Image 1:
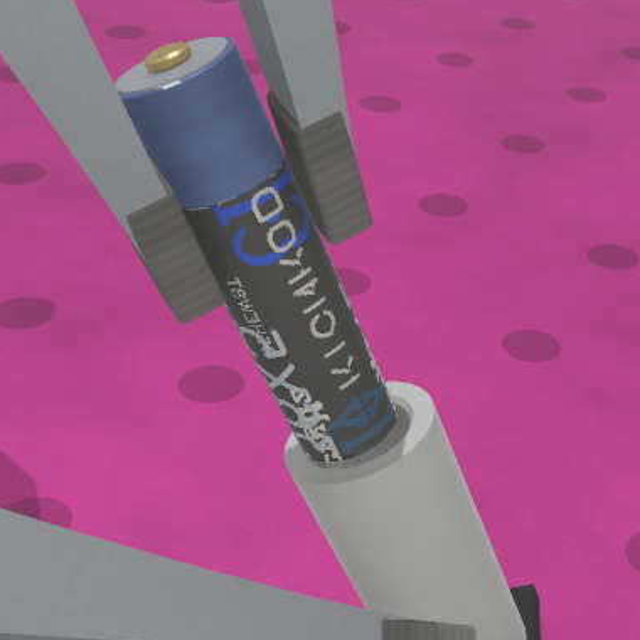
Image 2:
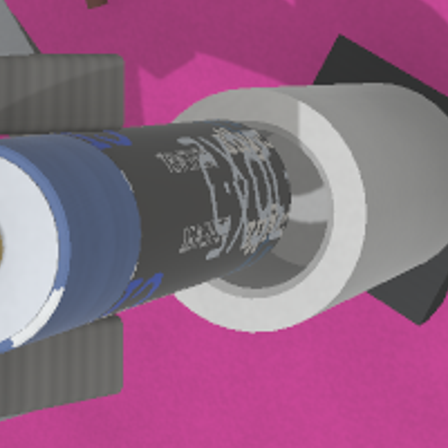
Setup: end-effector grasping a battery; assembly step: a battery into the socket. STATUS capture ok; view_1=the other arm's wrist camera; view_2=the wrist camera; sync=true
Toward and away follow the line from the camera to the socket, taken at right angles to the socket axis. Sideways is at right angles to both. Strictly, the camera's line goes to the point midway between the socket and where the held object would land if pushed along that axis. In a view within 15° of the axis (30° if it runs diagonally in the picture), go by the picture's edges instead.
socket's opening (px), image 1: (358, 430)
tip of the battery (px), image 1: (350, 430)
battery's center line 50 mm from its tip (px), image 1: (171, 63)
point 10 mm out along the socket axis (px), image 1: (330, 373)
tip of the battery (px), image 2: (220, 195)
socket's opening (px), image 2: (250, 208)
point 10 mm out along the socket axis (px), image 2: (214, 217)
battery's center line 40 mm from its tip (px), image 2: (36, 234)
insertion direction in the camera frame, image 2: [0.35, 0.12, 0.93]
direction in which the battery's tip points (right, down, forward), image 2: [0.35, 0.12, 0.93]
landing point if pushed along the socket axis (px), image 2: (227, 193)
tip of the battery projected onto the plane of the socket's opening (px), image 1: (355, 442)
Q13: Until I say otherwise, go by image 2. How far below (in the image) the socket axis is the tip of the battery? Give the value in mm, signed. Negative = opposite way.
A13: -2
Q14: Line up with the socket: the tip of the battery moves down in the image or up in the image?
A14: down
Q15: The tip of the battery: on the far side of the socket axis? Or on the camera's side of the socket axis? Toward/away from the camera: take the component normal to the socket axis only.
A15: far side
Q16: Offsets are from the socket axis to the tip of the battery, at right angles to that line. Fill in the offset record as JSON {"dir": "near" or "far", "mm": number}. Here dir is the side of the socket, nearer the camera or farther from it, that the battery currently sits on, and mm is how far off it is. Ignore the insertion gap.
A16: {"dir": "far", "mm": 2}
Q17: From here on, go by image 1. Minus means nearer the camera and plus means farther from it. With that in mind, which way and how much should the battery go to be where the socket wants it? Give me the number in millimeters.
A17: +2 mm
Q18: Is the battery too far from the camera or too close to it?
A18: Too close to the camera, by 2 mm.
